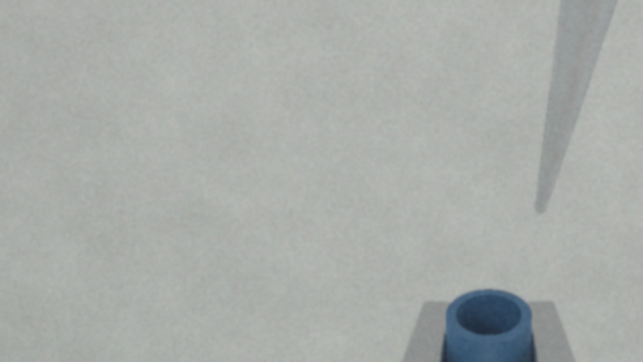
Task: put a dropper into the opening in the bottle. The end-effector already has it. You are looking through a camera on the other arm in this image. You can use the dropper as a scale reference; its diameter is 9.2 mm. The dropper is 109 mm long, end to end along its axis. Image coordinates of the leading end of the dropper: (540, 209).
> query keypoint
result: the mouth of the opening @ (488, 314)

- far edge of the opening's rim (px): (490, 294)
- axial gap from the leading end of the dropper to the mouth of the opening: 17.0 mm
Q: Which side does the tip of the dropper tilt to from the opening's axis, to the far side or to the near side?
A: far side
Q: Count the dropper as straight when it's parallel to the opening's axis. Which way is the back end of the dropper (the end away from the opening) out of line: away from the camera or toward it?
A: Toward it
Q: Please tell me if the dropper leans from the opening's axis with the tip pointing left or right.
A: left
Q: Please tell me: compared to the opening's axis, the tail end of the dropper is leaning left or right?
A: right
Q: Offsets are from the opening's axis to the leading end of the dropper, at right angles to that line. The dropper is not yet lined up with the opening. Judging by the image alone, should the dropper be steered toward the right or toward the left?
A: Toward the left
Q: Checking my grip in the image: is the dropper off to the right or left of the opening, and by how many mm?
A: Right, 8.0 mm
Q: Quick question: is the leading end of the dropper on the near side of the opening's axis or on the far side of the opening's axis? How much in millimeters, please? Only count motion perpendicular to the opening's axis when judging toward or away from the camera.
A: 4.0 mm to the far side
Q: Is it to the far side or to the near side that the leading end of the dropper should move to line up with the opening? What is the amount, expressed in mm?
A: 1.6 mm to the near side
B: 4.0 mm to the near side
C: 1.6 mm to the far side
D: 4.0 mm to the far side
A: B
